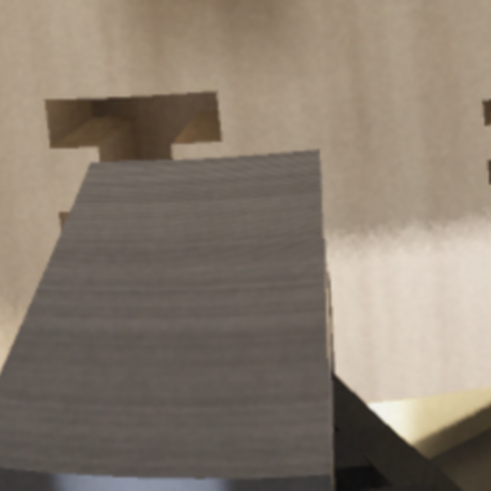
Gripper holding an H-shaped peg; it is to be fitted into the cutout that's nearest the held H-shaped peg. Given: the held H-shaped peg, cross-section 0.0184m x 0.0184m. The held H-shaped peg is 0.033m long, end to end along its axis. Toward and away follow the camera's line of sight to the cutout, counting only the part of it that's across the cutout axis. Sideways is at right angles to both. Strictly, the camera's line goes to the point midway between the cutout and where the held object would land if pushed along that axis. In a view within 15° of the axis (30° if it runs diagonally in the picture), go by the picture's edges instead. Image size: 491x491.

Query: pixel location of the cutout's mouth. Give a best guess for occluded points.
[138, 179]
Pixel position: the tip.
[216, 246]
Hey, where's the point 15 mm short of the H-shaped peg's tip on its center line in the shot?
[198, 365]
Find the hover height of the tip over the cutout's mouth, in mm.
18.4
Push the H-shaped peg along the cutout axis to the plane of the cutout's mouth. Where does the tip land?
[242, 183]
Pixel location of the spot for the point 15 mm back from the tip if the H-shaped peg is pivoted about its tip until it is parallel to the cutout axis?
[183, 320]
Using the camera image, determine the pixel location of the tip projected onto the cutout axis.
[88, 236]
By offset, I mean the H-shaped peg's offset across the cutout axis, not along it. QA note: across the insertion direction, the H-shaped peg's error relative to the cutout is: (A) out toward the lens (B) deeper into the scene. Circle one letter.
A
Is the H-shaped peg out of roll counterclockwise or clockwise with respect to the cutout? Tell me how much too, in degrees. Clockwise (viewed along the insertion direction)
1° clockwise
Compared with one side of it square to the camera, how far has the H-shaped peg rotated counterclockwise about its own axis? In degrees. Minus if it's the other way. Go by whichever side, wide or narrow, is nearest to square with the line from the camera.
13
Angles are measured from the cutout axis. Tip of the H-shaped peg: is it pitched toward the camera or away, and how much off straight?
Toward, 12°
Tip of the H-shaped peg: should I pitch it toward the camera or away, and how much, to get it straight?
Away, 12°
